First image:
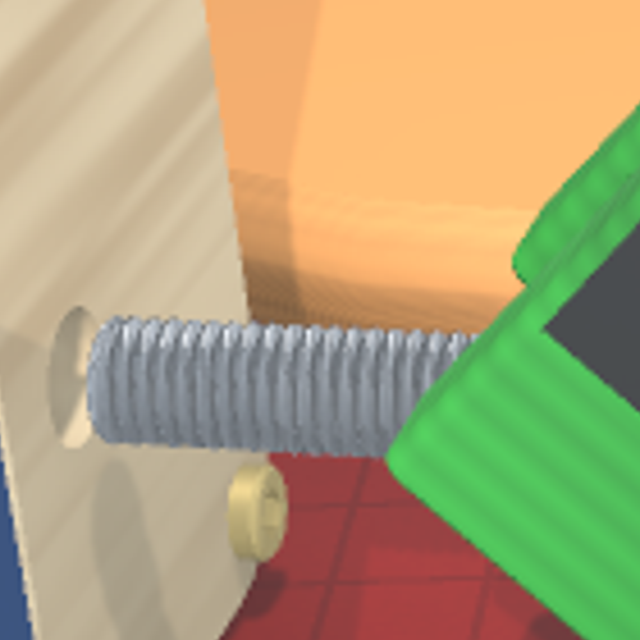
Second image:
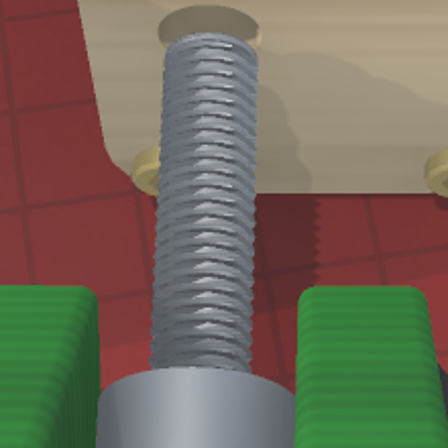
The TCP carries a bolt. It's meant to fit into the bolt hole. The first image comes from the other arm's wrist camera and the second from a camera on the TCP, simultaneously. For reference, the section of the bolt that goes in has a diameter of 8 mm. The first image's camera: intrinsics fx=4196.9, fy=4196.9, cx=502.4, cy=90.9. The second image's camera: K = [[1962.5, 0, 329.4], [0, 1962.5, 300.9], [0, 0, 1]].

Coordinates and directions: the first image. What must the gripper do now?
It's lined up and straight, so slide it straight in.
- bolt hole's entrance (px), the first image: [76, 377]
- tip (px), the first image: [109, 379]
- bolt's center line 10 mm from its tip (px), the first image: [264, 387]
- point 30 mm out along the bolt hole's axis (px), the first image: [550, 396]
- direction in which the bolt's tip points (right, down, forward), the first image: [-0.95, -0.03, 0.30]
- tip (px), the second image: [211, 56]
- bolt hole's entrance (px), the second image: [209, 34]
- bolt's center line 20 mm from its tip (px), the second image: [203, 274]
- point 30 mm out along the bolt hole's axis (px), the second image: [200, 365]
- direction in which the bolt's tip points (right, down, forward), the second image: [0.00, -0.90, 0.43]
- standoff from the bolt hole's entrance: 0.21 cm
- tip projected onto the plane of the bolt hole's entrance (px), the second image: [211, 35]
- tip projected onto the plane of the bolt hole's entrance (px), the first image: [78, 378]
